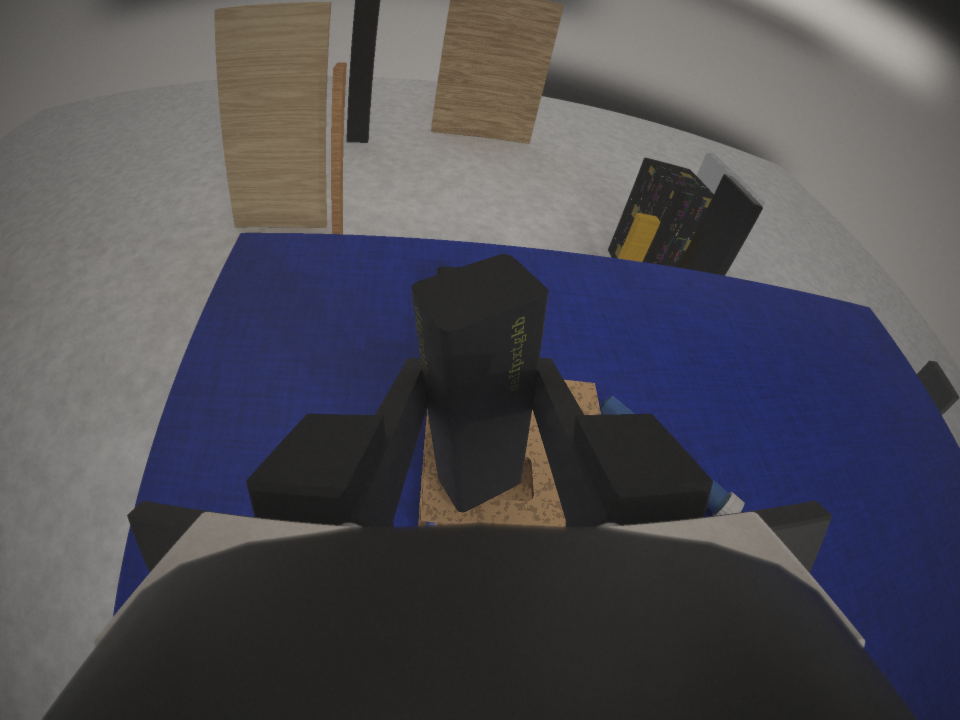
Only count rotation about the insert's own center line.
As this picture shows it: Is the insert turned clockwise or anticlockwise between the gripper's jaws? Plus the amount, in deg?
30 degrees anticlockwise

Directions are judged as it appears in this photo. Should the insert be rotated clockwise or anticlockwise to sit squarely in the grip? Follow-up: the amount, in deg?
30 degrees clockwise
